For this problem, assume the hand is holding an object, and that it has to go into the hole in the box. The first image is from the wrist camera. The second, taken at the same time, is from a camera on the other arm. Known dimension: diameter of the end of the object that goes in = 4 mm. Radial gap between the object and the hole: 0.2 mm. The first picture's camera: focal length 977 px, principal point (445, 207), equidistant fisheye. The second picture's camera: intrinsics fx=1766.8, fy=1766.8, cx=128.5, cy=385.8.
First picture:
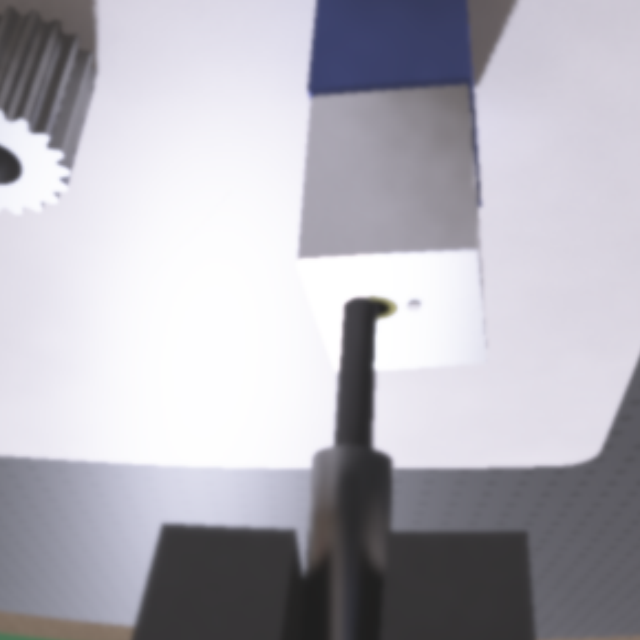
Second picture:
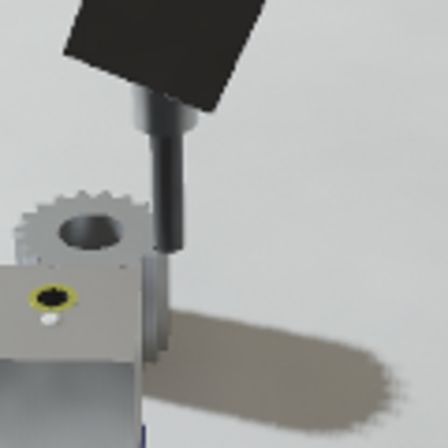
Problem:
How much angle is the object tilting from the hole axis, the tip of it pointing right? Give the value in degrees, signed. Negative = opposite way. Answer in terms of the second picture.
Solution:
2

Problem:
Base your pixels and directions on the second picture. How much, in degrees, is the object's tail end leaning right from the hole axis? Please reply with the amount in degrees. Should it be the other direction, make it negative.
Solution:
-2

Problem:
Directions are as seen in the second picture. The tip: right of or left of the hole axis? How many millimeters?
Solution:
right, 15.2 mm

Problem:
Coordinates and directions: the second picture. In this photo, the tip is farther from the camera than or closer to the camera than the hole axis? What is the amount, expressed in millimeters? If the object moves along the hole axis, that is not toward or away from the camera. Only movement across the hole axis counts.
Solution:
closer, 2.0 mm

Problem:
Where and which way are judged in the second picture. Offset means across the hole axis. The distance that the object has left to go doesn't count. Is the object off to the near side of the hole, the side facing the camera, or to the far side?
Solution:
near
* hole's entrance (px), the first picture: (373, 308)
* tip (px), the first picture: (360, 301)
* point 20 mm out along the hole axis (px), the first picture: (371, 456)
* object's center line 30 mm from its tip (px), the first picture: (347, 578)
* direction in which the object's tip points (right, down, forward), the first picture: [0.00, -0.81, 0.58]
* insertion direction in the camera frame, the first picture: [-0.02, -0.79, 0.61]
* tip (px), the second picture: (169, 248)
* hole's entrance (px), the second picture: (52, 298)
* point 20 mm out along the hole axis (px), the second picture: (46, 165)
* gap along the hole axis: 8.6 mm
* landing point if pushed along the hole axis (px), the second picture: (169, 303)
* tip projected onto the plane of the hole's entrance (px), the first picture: (362, 235)

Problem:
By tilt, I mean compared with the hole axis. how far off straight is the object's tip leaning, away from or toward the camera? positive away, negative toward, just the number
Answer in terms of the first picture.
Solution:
-2°

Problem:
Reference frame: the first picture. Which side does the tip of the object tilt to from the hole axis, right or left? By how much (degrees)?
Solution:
right, 1°
